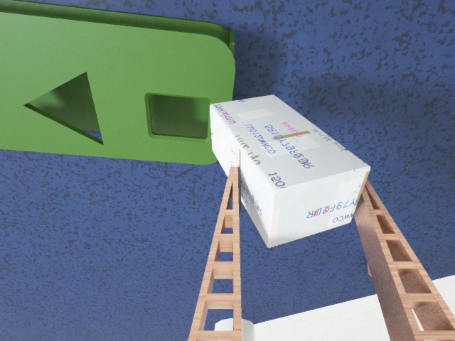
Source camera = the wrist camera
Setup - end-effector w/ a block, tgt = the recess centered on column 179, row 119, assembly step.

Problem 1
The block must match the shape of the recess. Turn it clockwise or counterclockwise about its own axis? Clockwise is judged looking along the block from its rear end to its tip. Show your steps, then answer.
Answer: Across its tip, its midline runs from [211, 128] to [272, 118]
Matched to the recess, that would run from [211, 125] to [271, 121]
So it's rolled about 6° counterclockwise
Answer: clockwise

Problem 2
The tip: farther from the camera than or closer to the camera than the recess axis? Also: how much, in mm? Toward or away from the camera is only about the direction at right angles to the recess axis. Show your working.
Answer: Tip at [242, 123], recess at [179, 119]
Gap along the axis ≈ 25.7 mm
Pushed straight in, it lands at [241, 104]
Its miss has a component of 23.8 px closer to the camera
Scale that way ≈ 1.36 px/mm
Offset = 23.8 / 1.36 = 17.5 mm
Answer: 17.5 mm closer

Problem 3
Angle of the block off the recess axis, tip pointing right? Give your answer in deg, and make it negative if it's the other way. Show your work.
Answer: Tip at [242, 123]
50 mm back along its center line: [284, 171]
If it were straight, that would be at [247, 179]
The difference has a component of 35.7 px right
At about 2.23 px/mm, that's 35.7 / 2.23 = 16.0 mm
Its rear end leans asin(16.0 / 50) = 19° that way, so its tip points left
Answer: -19

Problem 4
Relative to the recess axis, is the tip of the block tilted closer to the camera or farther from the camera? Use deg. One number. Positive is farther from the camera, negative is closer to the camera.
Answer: 5
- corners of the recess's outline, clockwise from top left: [147, 95], [209, 101], [207, 140], [151, 136]
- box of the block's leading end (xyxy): [210, 95, 274, 150]
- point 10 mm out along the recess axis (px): [176, 126]
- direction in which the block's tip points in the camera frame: [-0.33, -0.56, 0.76]
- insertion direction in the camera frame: [0.00, -0.63, 0.78]
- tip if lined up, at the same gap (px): [172, 139]
